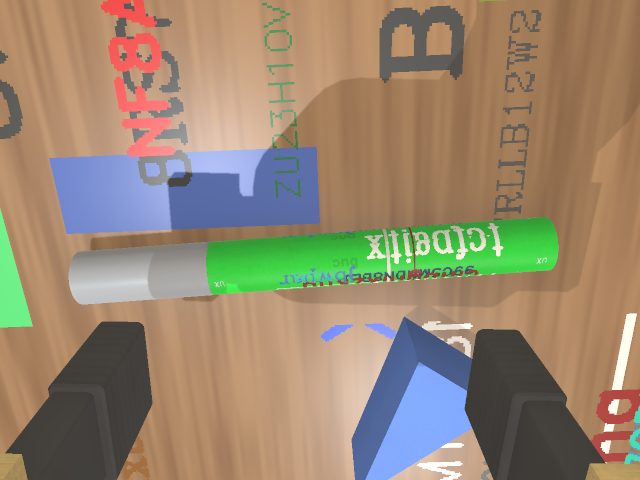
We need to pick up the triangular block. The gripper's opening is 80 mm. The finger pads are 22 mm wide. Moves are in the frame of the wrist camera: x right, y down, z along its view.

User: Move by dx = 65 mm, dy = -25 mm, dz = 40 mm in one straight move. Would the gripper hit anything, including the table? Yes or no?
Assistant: Yes

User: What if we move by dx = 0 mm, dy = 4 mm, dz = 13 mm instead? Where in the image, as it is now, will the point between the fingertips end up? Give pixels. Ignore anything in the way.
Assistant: (311, 370)

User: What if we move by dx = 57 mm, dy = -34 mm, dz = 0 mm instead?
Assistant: (537, 230)

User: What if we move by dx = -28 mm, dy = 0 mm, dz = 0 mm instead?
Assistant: (199, 368)

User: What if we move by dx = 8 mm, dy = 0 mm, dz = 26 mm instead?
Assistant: (337, 346)

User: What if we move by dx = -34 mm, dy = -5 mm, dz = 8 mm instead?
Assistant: (181, 341)
